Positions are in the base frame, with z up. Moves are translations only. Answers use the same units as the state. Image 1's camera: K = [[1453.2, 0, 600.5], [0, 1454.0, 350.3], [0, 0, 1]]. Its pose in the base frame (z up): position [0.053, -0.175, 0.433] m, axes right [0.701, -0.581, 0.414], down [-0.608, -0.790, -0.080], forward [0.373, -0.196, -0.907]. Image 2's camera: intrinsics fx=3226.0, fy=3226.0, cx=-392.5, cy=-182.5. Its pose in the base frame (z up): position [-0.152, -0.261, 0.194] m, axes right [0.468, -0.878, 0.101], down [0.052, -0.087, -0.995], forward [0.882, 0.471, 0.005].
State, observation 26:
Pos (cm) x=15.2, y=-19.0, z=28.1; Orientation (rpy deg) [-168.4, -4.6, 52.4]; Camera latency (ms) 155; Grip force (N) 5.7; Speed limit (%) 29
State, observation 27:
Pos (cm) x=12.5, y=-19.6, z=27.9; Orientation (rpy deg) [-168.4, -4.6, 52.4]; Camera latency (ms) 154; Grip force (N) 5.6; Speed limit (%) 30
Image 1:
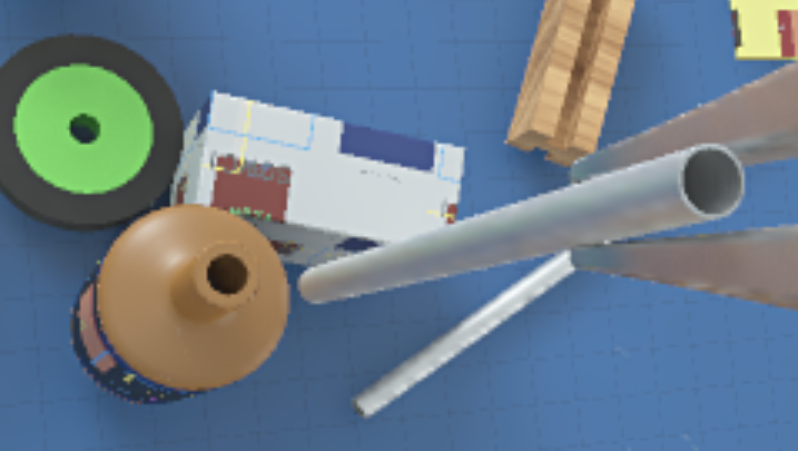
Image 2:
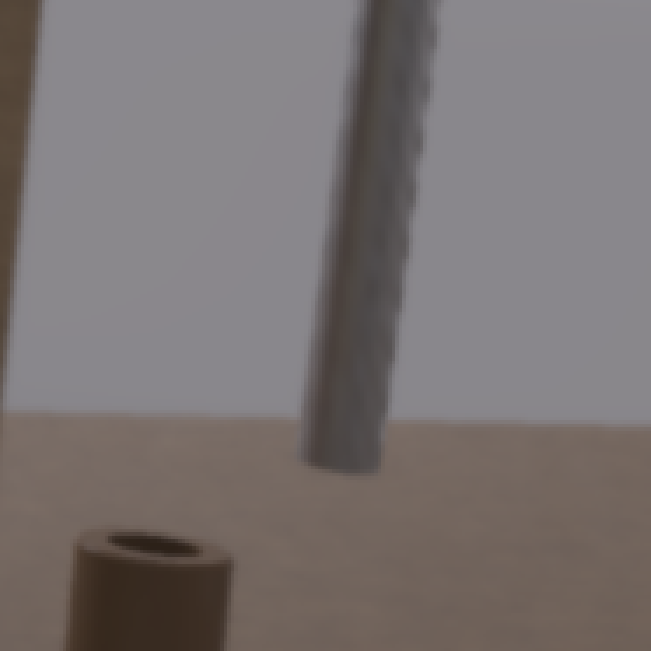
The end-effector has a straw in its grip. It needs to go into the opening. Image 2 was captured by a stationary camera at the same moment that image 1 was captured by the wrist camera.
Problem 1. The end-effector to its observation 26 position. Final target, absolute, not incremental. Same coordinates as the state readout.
x=15.2, y=-19.0, z=28.1
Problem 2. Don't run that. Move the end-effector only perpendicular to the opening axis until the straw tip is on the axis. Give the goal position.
x=11.4, y=-18.4, z=27.9
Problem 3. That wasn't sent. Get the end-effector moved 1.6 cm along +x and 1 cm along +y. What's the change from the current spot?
x=1.6, y=1.0, z=0.0
